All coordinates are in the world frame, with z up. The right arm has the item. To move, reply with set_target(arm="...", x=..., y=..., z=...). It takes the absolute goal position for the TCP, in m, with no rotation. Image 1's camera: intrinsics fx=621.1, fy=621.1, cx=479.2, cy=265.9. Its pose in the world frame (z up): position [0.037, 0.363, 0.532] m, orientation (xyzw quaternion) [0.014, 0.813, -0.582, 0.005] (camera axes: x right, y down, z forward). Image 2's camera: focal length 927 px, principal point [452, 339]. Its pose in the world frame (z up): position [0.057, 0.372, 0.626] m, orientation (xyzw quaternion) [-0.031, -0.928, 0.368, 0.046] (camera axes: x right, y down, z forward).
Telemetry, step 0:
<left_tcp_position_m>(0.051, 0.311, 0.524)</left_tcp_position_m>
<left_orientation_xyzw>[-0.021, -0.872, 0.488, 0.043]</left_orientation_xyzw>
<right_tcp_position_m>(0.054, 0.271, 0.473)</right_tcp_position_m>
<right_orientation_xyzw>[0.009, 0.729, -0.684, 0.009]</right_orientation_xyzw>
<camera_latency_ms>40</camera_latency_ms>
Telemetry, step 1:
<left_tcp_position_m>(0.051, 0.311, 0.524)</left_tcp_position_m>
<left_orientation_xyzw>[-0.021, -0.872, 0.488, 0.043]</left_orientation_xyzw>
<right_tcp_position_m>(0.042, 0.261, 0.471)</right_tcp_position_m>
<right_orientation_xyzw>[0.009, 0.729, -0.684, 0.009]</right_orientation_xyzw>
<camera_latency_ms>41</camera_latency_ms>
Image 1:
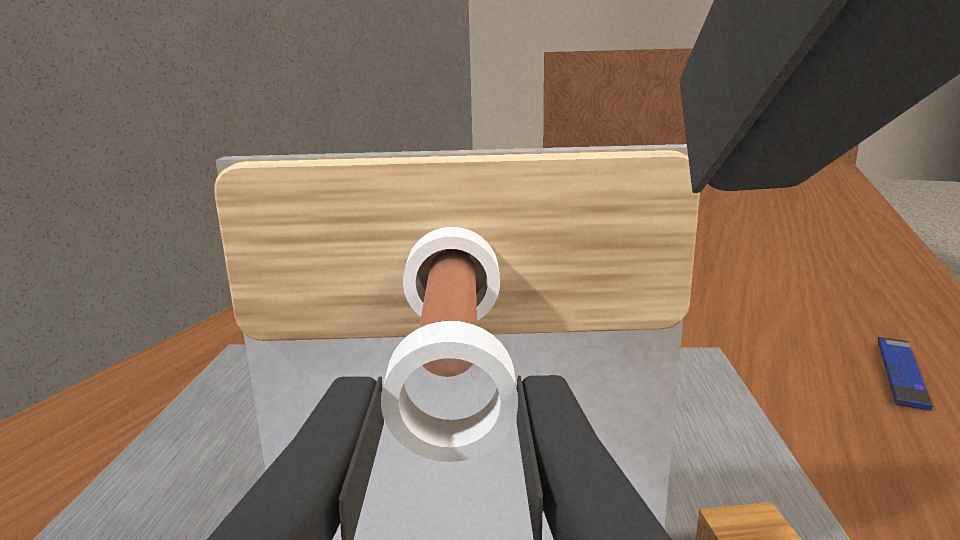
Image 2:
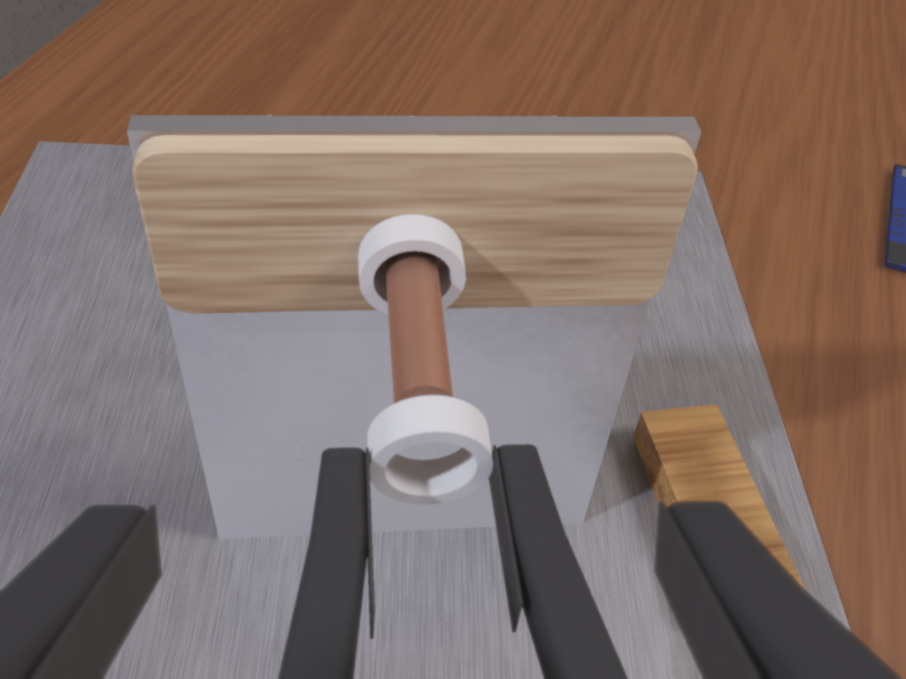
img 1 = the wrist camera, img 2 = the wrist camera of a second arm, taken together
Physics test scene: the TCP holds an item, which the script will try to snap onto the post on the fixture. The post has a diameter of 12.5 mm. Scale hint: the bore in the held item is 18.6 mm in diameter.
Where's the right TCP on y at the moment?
0.261 m
